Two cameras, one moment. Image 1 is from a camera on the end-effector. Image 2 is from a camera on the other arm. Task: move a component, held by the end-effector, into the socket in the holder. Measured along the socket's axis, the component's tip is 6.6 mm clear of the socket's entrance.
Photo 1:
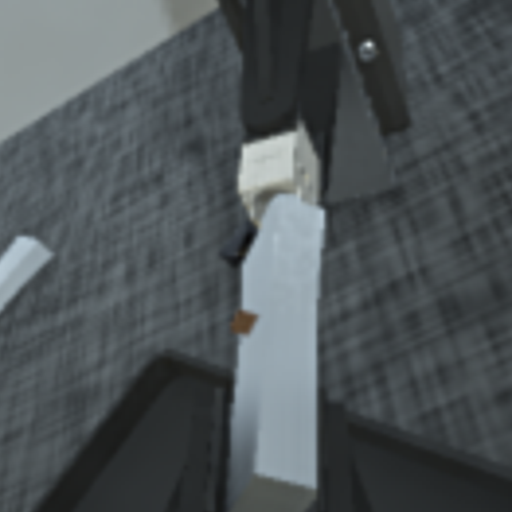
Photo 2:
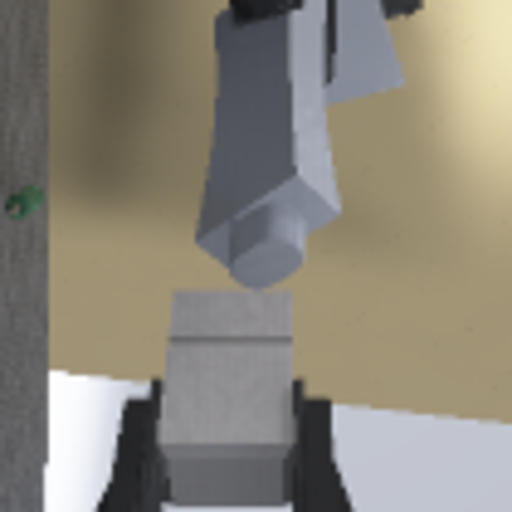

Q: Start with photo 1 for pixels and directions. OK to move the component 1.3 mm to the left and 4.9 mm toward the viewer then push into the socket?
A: No. That move goes the wrong way. Roll the component 41.1 deg anticlockwise, as seen from its back end. Shift the component 1.3 mm to the left and 4.9 mm away from the viewer. Then slide it straight in.
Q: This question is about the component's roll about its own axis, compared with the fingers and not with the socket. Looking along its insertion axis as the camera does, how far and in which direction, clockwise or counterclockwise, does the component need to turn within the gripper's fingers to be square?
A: It needs to turn 22.4° counterclockwise in the fingers.
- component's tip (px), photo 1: (284, 214)
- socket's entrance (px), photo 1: (278, 211)
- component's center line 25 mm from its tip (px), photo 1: (278, 310)
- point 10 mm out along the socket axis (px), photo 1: (275, 245)
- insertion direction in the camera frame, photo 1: [0.05, -0.69, 0.72]
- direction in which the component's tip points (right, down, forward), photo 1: [0.05, -0.69, 0.72]
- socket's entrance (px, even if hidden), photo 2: (234, 319)
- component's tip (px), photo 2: (266, 265)
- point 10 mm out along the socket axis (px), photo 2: (236, 263)
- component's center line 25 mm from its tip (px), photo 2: (268, 143)
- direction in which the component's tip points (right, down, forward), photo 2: [0.00, 0.68, -0.74]
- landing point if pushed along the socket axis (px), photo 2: (265, 302)
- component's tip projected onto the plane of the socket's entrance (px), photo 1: (285, 192)
